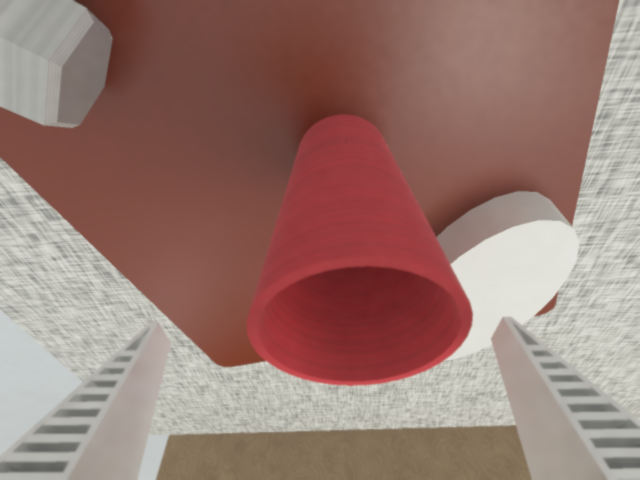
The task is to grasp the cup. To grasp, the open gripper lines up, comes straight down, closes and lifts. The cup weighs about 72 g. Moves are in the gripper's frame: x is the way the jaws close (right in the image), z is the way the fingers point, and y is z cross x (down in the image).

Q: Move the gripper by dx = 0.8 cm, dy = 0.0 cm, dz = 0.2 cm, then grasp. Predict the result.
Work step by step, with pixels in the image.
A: Open fingertips: (192, 326) and (519, 321)
Their height above the table: 11.1 cm
Way in: clear.
The fingers overlap it by 0.4 cm from their tips.
Width at the pads: 7.0 cm
Once gripped, the pads press on it head-on.
Weight: about 72 g
Center of mass: (347, 220), 0.2 cm horizontally from the middle of where it's gripped
The pads can hold that.
Answer: It's held firmly, and lifts cleanly.

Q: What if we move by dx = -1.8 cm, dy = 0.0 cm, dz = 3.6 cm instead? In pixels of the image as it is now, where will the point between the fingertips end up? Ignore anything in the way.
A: (283, 254)

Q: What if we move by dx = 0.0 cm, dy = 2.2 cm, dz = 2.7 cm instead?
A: (328, 305)

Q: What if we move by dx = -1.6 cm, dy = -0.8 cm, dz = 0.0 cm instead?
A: (278, 315)

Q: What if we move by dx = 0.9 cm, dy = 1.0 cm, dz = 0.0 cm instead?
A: (355, 346)
